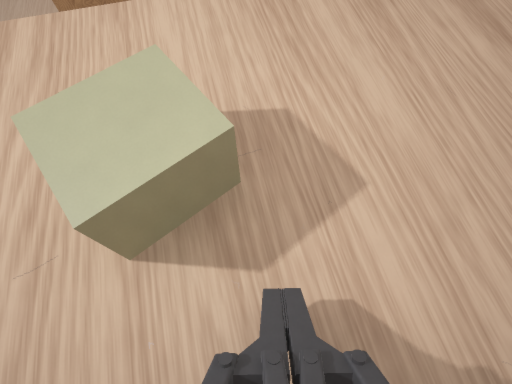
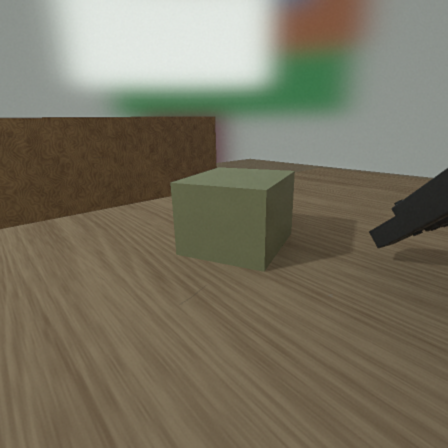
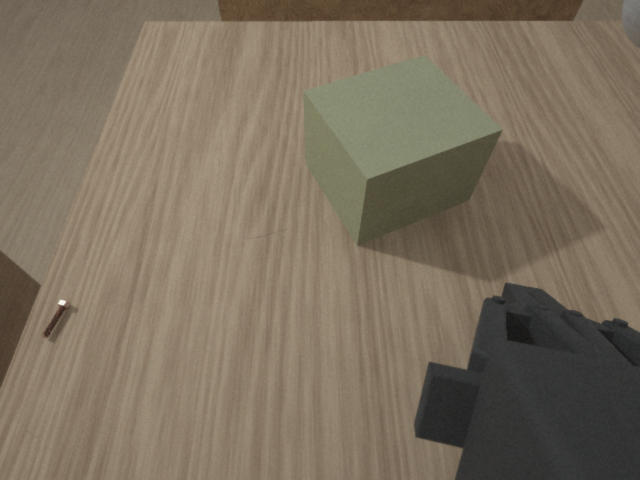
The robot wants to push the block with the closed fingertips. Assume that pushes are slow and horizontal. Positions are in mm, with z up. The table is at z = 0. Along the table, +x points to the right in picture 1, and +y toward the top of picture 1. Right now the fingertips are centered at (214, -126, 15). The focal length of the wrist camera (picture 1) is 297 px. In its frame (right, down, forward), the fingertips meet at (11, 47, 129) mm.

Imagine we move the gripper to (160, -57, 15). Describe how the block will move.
It slides, and turns counterclockwise by about 15° (seen from above).

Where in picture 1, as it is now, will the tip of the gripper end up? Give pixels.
(175, 162)

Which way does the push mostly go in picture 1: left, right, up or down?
up

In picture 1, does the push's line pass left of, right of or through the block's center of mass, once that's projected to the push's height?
Right of it

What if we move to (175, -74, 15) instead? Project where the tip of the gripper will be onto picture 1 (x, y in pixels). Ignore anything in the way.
(201, 191)

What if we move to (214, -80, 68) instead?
(287, 139)

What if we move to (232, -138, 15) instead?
(326, 330)
